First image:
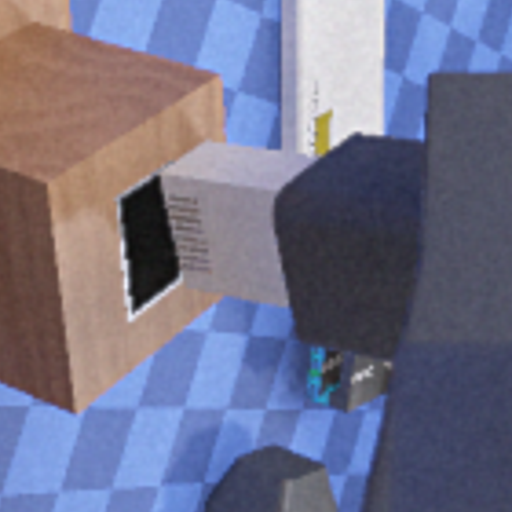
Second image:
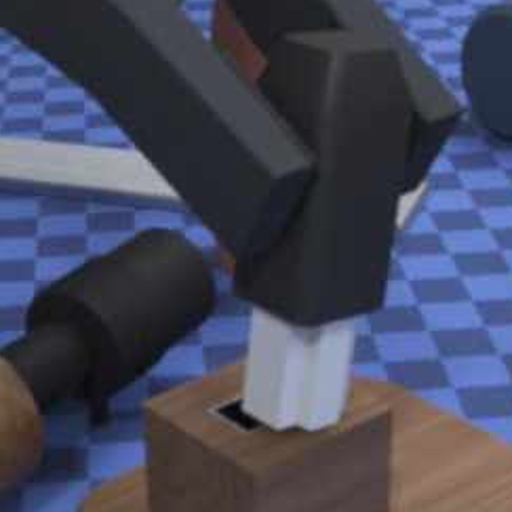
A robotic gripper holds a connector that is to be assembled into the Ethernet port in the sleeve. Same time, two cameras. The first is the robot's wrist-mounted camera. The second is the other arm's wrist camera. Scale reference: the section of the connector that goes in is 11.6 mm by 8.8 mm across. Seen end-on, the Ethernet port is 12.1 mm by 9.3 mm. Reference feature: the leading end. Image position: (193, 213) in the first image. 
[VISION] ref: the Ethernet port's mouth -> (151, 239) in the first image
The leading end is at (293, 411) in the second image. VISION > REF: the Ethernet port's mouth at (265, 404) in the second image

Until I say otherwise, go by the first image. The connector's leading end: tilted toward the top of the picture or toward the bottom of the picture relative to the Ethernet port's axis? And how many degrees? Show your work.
Leading end at (193, 213)
20 mm back along its center line: (376, 243)
If it were straight, that would be at (379, 275)
The difference has a component of 28.7 px toward the top of the picture
At about 11.96 px/mm, that's 28.7 / 11.96 = 2.4 mm
Its rear end leans asin(2.4 / 20) = 7° that way, so its leading end points toward the bottom of the picture
=> Down, 7°
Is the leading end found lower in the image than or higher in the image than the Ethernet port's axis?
Higher
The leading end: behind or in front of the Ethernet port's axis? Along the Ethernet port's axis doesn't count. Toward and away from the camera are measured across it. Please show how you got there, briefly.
The first image: leading end at (193, 213), Ethernet port at (151, 239)
The second image: leading end at (293, 411), Ethernet port at (265, 404)
Let g be the gap along the axis, d the offset away from the first image's camera, and s the offset downward in the first image
s ≈ -3.4 mm
In the first image it looks 2.8 mm out along the axis: 0.82 g + 0.58 d + 0.01 s = 2.8
In the second image it looks -0.8 mm out along the axis: 0.86 g - 0.52 d - 0.01 s = -0.8
Solving: g = 1.1 mm, d = 3.4 mm
=> Behind
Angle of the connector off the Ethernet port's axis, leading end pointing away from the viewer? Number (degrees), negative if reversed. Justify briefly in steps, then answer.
Leading end at (193, 213)
20 mm back along its center line: (376, 243)
If it were straight, that would be at (379, 275)
The difference has a component of 10.9 px toward the viewer
At about 5.45 px/mm, that's 10.9 / 5.45 = 2.0 mm
Its rear end leans asin(2.0 / 20) = 6° that way, so its leading end points away from the viewer
=> 6
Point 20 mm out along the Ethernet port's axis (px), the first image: (338, 305)
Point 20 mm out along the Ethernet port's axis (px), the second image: (263, 264)
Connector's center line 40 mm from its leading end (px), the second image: (332, 99)
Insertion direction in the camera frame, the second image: [0.05, 0.86, 0.51]
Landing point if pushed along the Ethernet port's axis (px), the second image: (293, 417)
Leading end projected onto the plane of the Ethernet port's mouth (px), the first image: (184, 210)
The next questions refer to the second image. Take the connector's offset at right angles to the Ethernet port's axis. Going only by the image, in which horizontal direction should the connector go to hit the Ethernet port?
Leftward
